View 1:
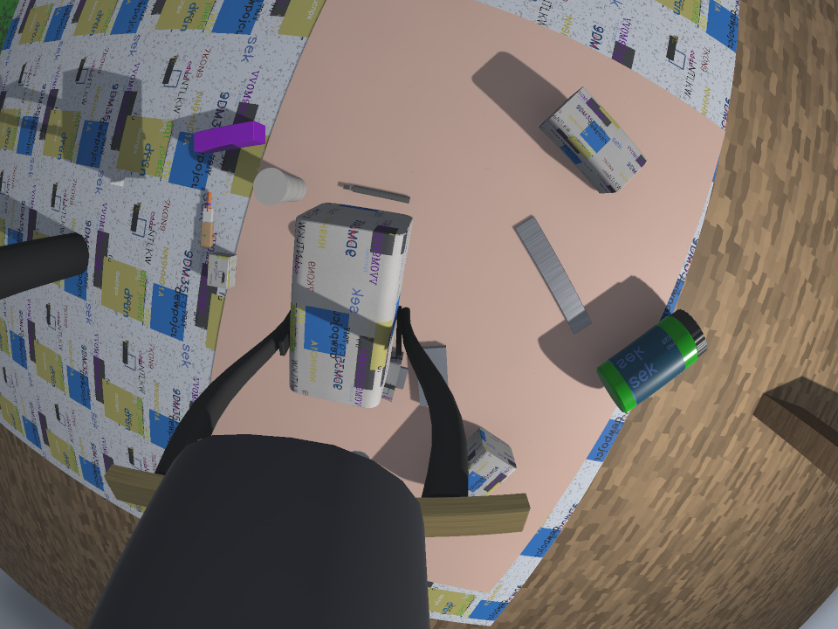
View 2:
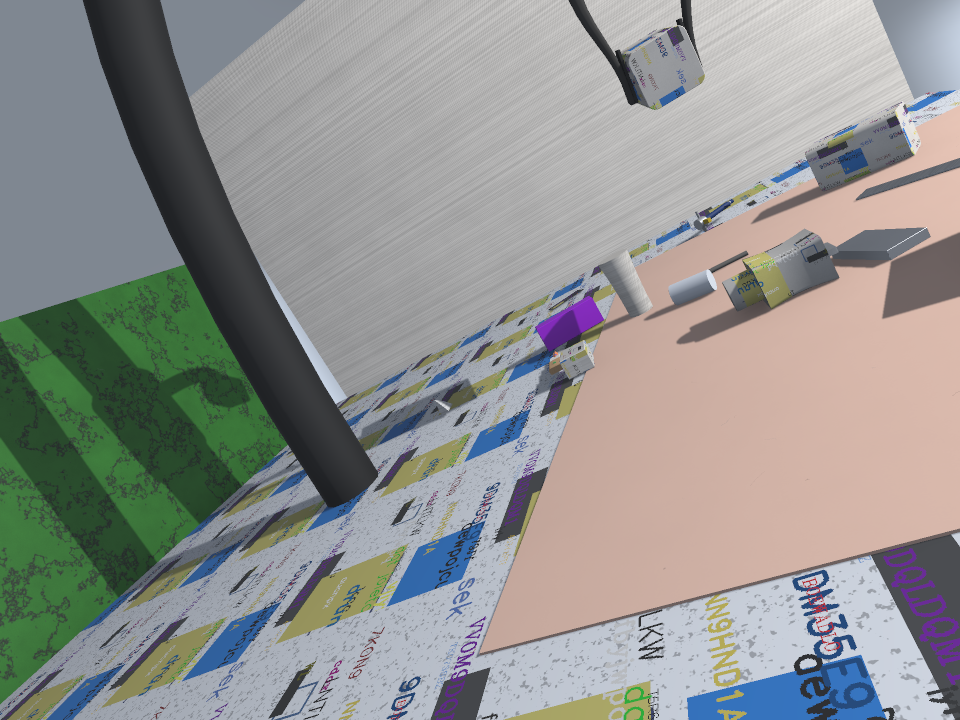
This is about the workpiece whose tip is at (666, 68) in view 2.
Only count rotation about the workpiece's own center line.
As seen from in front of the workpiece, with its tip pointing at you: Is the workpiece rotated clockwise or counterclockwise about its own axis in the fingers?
Counterclockwise

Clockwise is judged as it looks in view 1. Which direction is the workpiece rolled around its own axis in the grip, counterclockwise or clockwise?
Clockwise

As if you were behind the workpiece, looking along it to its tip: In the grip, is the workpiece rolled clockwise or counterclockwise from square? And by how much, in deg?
6 degrees clockwise

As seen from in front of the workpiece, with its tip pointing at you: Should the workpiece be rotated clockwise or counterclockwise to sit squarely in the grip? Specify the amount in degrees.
6 degrees clockwise
